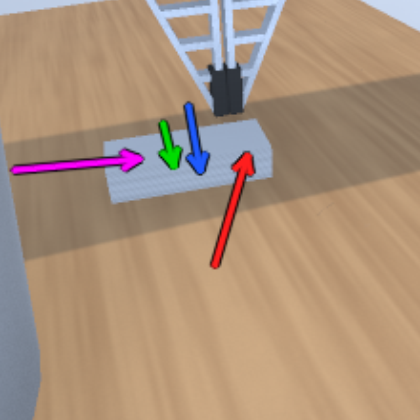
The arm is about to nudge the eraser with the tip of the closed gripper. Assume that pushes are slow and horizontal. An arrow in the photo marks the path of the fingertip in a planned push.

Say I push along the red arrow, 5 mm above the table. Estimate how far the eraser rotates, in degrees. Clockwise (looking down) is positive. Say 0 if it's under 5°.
-22
